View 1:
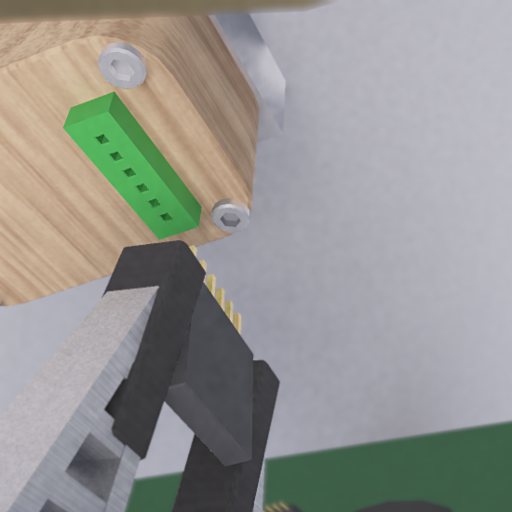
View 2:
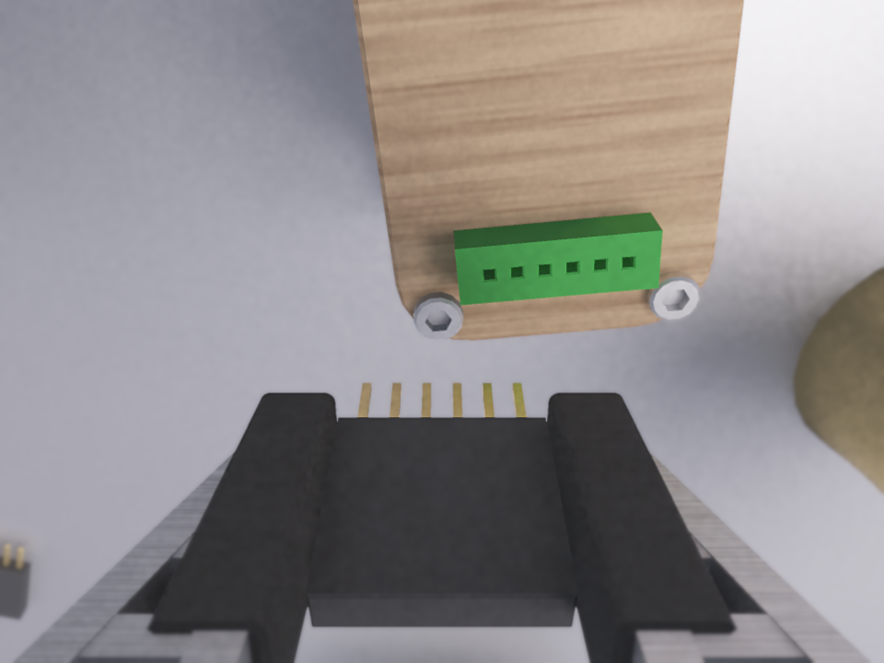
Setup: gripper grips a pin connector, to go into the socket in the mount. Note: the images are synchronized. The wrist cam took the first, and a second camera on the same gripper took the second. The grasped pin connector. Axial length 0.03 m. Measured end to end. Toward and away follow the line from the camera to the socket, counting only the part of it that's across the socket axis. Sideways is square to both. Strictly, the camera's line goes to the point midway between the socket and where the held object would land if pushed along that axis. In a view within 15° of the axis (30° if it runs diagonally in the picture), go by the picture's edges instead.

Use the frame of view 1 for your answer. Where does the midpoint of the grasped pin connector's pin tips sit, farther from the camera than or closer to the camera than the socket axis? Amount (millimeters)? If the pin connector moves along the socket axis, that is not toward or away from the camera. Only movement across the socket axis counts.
Farther, 7.5 mm

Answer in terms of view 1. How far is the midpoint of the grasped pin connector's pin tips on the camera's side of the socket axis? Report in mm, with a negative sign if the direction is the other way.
-7.5

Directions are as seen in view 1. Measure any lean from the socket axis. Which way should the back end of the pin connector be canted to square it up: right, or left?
It should be canted left.

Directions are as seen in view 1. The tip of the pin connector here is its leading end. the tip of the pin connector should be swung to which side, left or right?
right

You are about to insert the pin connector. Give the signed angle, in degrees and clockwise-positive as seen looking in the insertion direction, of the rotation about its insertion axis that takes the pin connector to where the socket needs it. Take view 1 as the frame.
-5°

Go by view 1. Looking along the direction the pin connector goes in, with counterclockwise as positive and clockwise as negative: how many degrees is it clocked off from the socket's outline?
-5°
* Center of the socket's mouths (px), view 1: (135, 181)
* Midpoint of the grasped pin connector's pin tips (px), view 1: (216, 283)
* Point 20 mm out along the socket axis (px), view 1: (115, 263)
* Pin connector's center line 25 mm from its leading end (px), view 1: (208, 401)
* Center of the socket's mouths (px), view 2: (558, 269)
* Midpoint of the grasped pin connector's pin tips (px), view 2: (441, 386)
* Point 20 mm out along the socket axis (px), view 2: (587, 358)
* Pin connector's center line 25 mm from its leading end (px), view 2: (441, 563)
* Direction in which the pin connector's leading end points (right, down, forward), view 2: [0.00, -0.56, 0.83]
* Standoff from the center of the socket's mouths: 13.1 mm
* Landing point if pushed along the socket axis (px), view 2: (441, 326)
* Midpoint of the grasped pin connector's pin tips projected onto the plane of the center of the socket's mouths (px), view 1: (221, 232)

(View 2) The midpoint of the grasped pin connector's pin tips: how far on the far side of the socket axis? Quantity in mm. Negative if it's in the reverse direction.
5.8

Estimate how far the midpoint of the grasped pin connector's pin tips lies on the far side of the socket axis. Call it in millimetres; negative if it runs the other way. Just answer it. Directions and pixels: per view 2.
5.8
